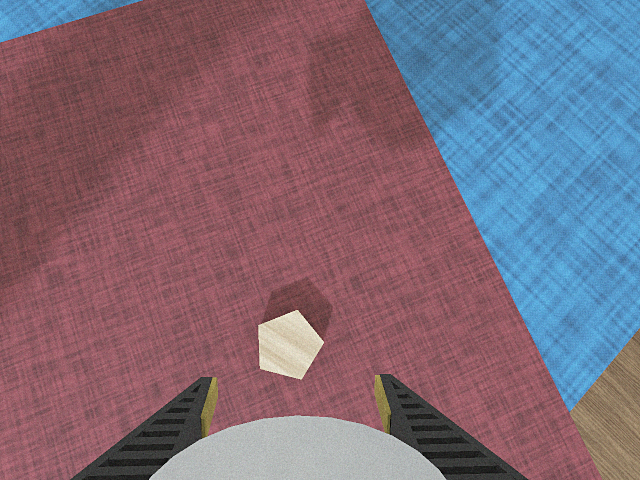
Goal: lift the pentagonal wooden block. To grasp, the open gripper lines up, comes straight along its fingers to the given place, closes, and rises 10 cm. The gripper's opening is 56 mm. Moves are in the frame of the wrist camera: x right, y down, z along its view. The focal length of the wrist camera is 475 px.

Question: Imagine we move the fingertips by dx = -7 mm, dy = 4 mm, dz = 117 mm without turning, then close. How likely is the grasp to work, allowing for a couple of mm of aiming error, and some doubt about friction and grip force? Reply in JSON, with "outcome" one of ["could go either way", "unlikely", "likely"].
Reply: {"outcome": "likely"}

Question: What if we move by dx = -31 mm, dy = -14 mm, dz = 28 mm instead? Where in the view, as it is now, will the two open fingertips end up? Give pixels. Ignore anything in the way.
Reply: [156, 330] and [291, 329]

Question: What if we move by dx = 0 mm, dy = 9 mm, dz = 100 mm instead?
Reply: [255, 348] and [354, 347]

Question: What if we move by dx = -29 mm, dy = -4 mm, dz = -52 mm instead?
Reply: [52, 436] and [281, 431]

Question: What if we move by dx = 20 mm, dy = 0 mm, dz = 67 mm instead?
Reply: [287, 344] and [399, 343]

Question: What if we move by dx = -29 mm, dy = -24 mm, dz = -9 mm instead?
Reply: [124, 322] and [291, 321]

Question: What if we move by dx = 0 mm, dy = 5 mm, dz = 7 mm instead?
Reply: [221, 394] and [372, 392]

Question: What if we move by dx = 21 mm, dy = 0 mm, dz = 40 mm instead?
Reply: [285, 358] and [411, 356]
